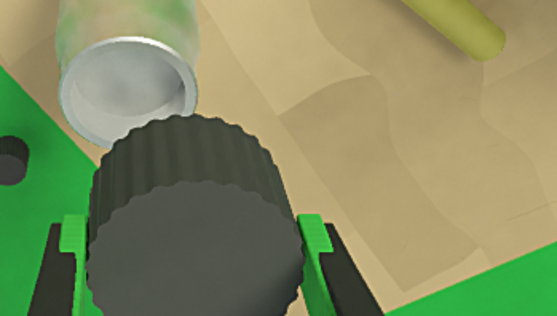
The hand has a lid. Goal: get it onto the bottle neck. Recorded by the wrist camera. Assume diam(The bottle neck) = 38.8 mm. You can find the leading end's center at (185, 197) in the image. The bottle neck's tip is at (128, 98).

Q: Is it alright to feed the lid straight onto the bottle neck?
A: No. Tilt the lid's back end 8° away from the viewer, pivoting on its leading end. Shift the lid 13.0 mm to the left. Then guide it straight on.

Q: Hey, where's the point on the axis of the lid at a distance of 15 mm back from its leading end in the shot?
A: (190, 238)

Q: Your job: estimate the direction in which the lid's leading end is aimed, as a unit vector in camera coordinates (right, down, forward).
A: [0.00, -0.43, 0.90]

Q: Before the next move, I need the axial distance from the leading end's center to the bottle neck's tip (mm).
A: 41.1

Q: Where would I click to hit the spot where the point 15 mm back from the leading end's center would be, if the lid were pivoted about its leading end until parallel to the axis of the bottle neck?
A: (190, 245)

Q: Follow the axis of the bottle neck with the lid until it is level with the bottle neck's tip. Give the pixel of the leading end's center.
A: (175, 94)
